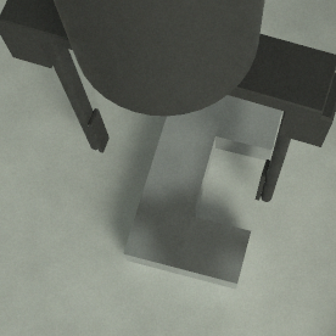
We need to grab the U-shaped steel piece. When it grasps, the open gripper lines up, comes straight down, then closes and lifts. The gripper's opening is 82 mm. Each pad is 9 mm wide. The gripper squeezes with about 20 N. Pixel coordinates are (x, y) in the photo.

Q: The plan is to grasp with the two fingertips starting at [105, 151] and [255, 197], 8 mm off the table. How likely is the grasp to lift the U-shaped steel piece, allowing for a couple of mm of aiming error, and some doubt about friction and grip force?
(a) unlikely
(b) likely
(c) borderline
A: b
